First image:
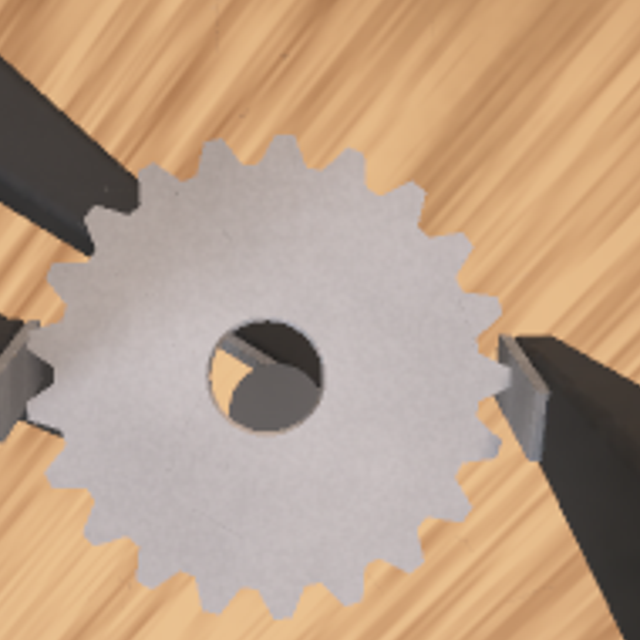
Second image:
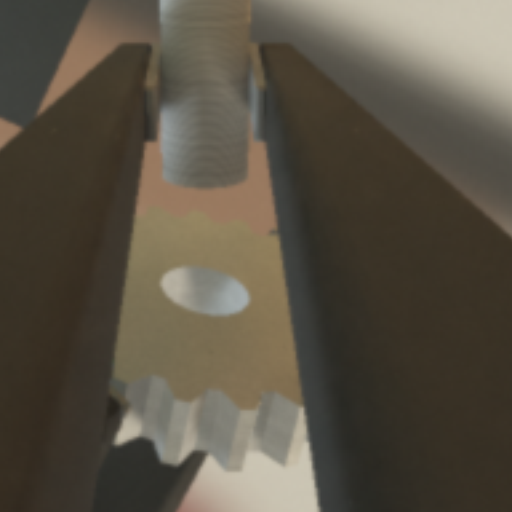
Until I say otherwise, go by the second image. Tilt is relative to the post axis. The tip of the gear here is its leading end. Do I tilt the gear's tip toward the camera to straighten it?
No.
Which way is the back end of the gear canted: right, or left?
It's canted left.
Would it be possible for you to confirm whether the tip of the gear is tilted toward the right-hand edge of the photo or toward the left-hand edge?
It is tilted toward the right-hand edge.
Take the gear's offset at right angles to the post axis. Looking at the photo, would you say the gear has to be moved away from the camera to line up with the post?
Yes
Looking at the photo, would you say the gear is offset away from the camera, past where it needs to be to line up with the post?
No
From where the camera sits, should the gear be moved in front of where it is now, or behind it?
behind
